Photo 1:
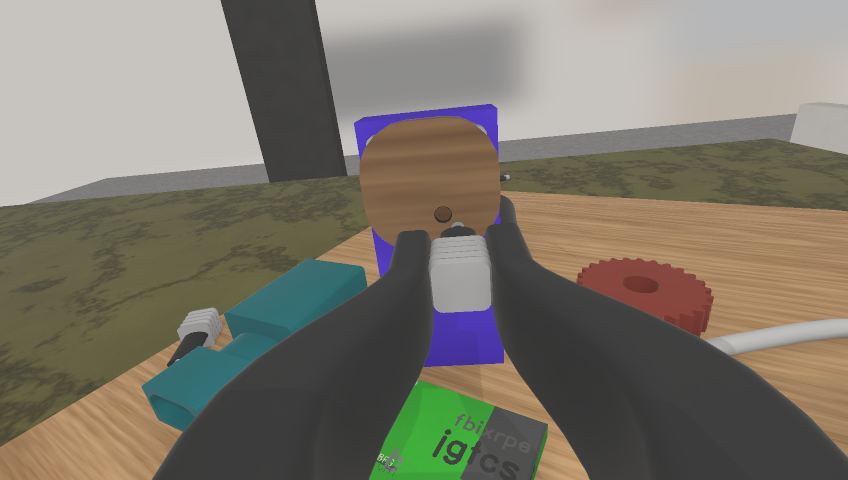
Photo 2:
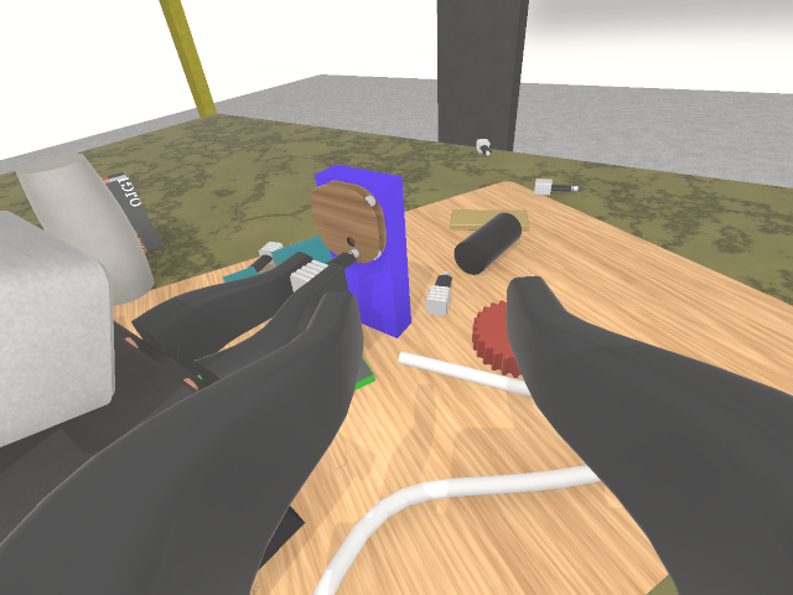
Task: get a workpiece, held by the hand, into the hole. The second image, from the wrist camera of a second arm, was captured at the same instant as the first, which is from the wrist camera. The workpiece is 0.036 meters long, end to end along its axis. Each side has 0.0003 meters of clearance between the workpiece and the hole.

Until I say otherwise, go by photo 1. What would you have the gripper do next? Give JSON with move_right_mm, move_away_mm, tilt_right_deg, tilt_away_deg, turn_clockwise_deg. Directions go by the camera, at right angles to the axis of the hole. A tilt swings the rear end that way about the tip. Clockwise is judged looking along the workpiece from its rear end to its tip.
{"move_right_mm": -4.1, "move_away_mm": -3.6, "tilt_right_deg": 1, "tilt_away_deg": 3, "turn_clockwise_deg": 0}
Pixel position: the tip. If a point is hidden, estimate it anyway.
(457, 228)
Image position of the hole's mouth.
(443, 214)
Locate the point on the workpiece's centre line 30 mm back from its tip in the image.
(460, 275)
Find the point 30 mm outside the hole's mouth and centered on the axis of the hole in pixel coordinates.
(442, 261)
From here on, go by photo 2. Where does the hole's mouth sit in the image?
(351, 241)
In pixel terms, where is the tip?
(355, 252)
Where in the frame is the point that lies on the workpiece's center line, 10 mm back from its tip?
(342, 261)
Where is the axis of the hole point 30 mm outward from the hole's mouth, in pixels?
(307, 273)
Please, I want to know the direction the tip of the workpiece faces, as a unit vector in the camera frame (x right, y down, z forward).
[0.57, -0.50, 0.65]
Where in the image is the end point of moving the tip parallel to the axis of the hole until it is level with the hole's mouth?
(358, 250)
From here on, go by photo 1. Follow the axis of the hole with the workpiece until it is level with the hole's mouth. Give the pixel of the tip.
(457, 225)
